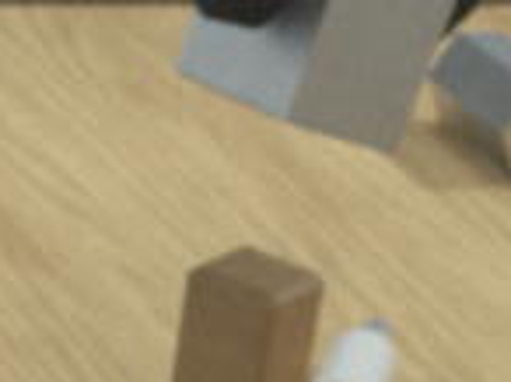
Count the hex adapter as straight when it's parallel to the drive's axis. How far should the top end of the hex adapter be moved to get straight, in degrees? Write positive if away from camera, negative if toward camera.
-12°
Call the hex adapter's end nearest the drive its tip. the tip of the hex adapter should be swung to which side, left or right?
right
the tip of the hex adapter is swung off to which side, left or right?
left
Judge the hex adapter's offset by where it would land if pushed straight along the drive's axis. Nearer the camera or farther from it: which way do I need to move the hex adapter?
Farther from it.
